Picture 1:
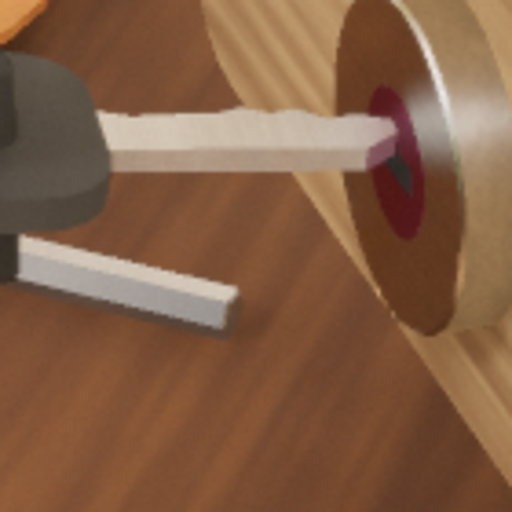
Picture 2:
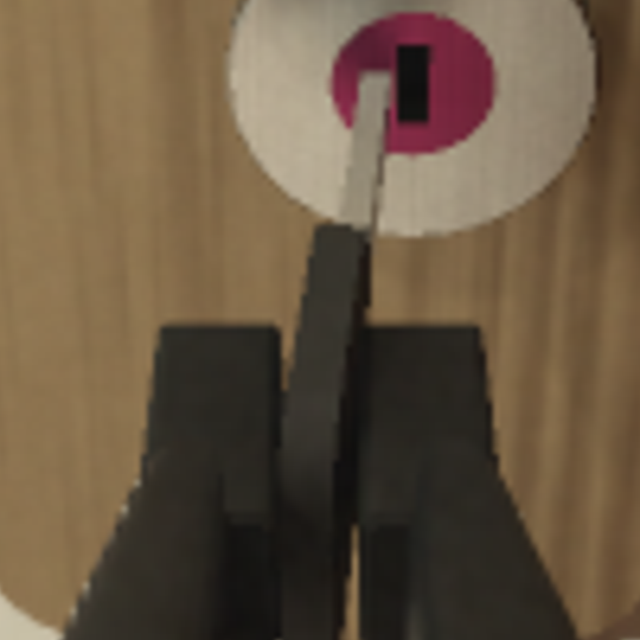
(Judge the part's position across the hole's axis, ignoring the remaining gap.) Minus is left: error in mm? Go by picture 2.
-3 mm

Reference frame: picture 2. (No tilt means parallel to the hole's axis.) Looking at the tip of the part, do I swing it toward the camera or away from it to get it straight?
Away

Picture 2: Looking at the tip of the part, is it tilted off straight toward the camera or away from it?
Toward

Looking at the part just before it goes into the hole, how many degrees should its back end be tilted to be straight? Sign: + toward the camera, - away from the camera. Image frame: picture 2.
+8°

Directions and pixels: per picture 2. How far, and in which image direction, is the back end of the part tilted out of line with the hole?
6° to the left
